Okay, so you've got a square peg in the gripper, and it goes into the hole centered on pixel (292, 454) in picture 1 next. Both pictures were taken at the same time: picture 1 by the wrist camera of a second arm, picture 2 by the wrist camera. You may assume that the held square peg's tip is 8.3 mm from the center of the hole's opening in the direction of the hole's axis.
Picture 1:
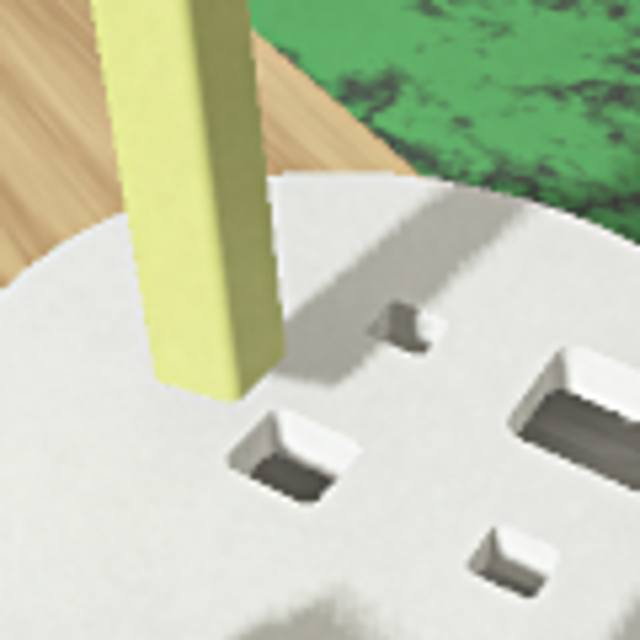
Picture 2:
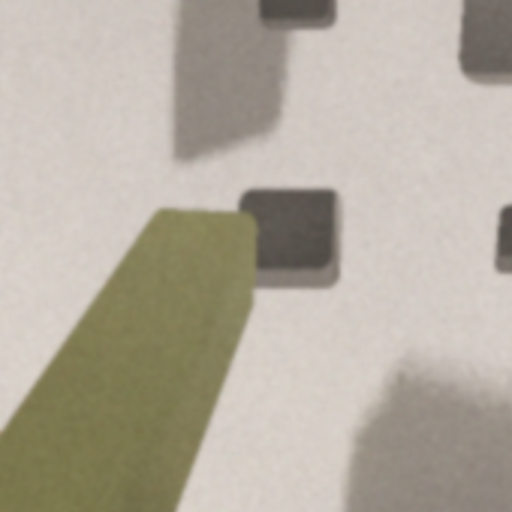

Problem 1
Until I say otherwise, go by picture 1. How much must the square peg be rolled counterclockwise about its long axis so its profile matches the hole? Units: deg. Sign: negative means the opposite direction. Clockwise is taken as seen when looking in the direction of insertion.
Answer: 0
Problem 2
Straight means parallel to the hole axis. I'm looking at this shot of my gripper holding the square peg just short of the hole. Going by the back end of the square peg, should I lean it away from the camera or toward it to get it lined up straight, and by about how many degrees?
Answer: Toward the camera, 5°
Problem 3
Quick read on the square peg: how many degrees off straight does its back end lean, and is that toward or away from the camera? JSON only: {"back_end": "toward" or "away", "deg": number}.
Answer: {"back_end": "away", "deg": 5}
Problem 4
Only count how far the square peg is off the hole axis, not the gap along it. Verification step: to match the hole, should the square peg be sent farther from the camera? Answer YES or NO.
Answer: NO
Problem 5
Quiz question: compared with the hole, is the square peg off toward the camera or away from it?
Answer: Away from it
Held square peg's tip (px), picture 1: (220, 365)
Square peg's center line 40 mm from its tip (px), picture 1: (176, 46)
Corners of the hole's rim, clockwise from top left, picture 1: (275, 404), (365, 446), (311, 509), (219, 463)
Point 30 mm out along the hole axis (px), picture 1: (315, 248)
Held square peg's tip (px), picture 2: (203, 260)
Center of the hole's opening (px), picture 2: (289, 239)
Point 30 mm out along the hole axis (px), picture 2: (317, 325)
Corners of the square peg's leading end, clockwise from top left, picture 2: (151, 206), (257, 211), (254, 313), (151, 307)
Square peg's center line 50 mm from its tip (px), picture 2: (109, 441)
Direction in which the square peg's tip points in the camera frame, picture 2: [0.19, -0.36, 0.91]
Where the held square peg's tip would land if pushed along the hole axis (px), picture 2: (200, 239)
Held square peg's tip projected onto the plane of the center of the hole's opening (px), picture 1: (217, 418)
